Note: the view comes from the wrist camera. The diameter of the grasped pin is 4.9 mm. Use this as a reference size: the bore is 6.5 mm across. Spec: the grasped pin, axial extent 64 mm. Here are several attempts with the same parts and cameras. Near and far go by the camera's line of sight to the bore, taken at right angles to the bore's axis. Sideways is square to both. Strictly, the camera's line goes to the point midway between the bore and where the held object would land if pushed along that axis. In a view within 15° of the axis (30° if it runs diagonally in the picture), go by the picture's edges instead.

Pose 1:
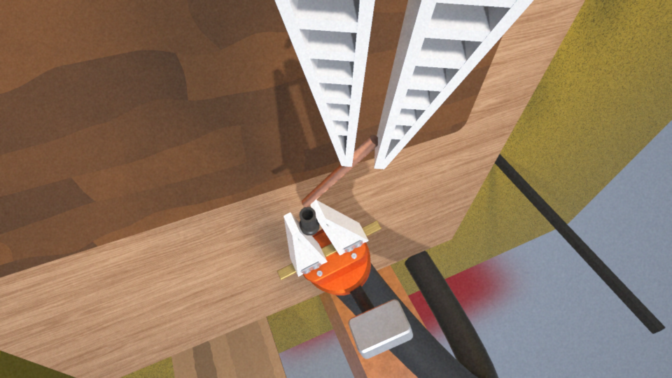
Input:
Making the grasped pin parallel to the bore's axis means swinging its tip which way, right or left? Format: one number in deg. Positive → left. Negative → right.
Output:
-30
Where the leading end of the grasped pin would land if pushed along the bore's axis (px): (306, 209)
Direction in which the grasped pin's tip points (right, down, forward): [-0.51, 0.43, 0.75]
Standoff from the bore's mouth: 11.2 mm

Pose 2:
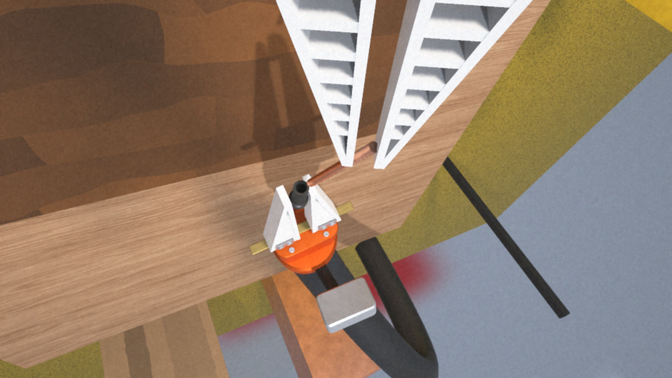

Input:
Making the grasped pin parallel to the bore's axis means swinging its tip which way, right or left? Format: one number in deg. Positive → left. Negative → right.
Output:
-18

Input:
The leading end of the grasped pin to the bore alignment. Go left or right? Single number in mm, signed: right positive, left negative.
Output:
-4.4
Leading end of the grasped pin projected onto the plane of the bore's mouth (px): (309, 188)
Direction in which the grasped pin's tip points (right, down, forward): [-0.46, 0.21, 0.86]
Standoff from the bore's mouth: 8.9 mm

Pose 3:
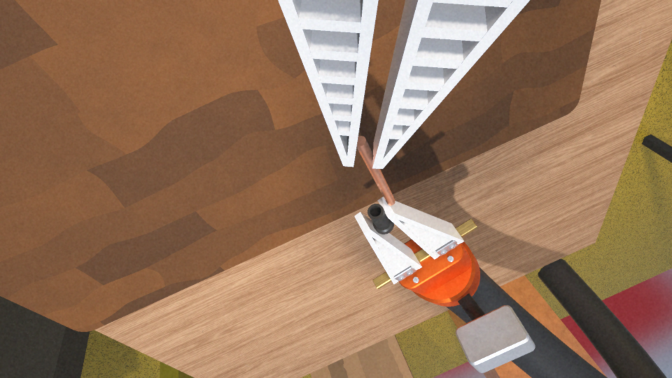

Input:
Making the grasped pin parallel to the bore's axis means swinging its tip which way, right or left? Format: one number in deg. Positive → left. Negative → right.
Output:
0

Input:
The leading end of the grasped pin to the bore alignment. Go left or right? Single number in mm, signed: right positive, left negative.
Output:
-10.1
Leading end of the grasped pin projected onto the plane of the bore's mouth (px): (392, 203)
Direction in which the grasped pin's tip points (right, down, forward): [0.32, 0.41, 0.85]
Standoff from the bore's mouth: 3.1 mm

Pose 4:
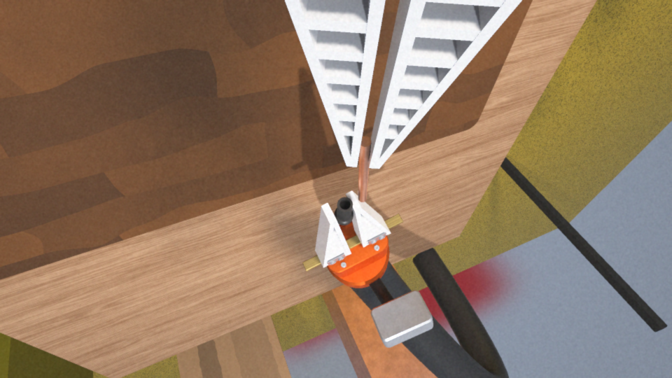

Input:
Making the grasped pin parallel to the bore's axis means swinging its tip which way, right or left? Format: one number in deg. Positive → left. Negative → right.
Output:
4

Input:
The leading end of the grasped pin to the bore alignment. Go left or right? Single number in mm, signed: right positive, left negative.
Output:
-9.1
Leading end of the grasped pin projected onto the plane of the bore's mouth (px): (360, 205)
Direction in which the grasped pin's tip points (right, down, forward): [0.05, 0.38, 0.92]
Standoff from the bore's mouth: 12.2 mm

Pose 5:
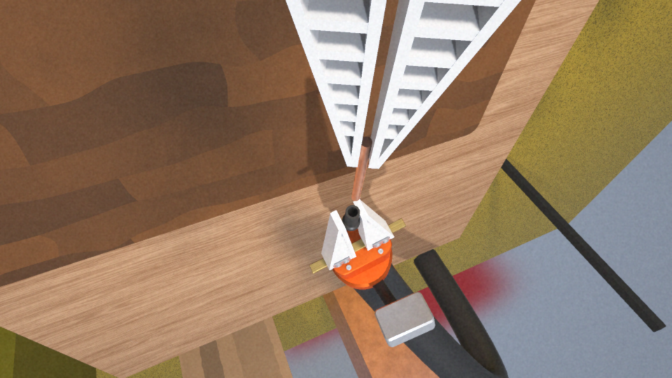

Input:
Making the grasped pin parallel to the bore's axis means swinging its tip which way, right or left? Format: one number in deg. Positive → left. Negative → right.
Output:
0

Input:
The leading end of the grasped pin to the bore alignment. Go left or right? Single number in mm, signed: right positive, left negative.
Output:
0.0
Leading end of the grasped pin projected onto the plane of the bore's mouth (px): (352, 212)
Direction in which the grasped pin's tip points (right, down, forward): [-0.02, 0.37, 0.93]
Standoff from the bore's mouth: 26.6 mm
